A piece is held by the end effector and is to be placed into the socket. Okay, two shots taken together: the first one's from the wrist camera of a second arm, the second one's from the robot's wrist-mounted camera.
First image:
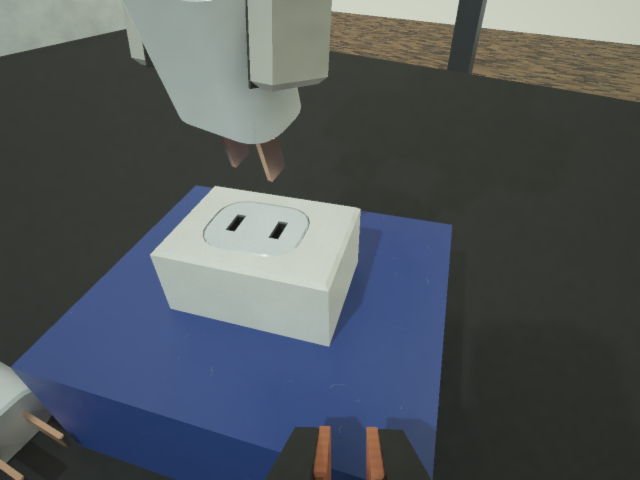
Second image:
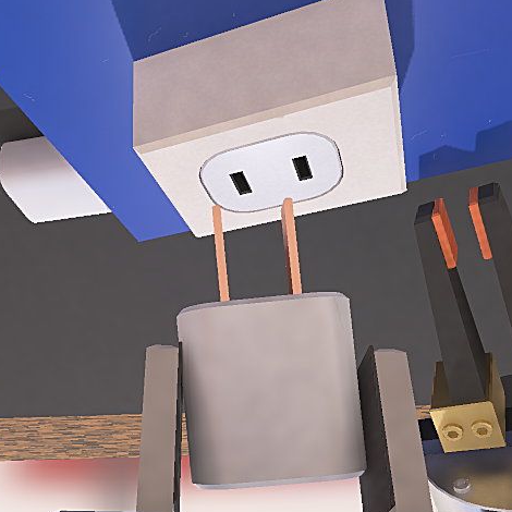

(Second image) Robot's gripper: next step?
Swing the piece's back end 16° toward the camera, pivoting on its tip. Roll it 17° counterclockwise, as seen from its back end. Move the piece 4 mm right and 9 mm away from the camera. Then slide it straight in.
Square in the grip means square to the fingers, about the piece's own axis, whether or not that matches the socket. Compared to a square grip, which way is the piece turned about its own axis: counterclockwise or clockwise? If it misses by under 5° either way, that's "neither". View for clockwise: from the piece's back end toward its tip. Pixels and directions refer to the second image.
neither
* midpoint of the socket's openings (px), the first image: [257, 226]
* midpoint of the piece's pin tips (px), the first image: [258, 167]
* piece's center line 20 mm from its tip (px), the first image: [237, 105]
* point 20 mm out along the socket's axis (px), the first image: [247, 161]
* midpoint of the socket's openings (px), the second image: [271, 176]
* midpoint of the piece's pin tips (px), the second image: [251, 206]
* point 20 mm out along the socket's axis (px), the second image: [278, 264]
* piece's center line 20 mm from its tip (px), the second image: [261, 315]
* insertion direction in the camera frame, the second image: [-0.02, -0.94, 0.34]
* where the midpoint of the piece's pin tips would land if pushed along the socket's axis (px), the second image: [247, 148]
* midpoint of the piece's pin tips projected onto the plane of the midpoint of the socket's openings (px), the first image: [263, 205]
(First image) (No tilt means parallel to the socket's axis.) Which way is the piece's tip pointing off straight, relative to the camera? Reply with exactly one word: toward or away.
away
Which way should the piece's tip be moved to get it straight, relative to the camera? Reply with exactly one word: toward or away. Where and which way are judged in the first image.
toward
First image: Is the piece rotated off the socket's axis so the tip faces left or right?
right
